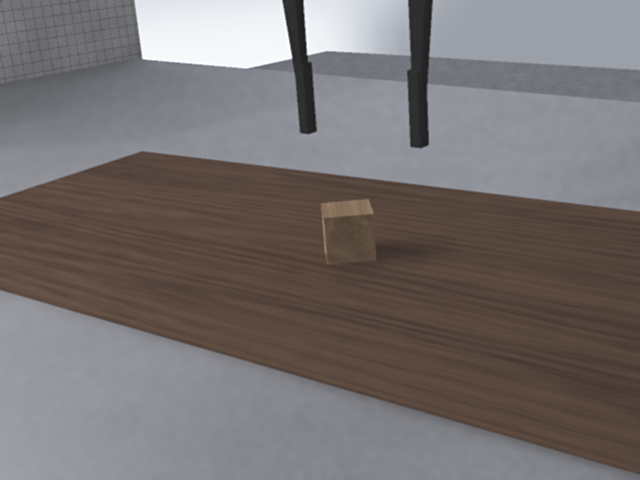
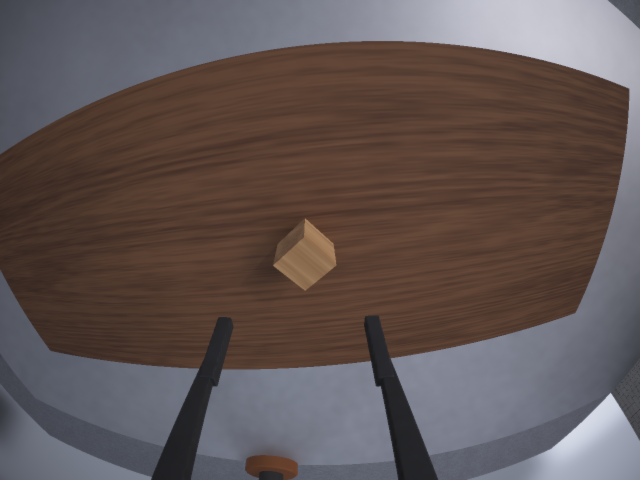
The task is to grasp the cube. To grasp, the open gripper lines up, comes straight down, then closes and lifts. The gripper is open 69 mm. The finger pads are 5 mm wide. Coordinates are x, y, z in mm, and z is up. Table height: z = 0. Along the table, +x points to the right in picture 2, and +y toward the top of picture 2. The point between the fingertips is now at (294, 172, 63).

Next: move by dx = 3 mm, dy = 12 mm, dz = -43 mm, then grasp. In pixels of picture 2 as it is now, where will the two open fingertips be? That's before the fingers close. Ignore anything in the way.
(249, 260) and (361, 258)

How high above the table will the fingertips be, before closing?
20 mm

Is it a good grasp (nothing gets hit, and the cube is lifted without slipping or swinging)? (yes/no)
yes

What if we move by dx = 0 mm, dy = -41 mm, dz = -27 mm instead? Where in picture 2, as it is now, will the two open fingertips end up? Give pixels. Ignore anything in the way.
(251, 338) and (353, 337)

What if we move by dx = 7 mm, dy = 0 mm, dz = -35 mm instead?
(255, 283) and (366, 281)

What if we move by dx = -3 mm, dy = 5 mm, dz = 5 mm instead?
(223, 320) and (360, 319)

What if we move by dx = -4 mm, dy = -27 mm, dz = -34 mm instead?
(243, 315) and (346, 314)
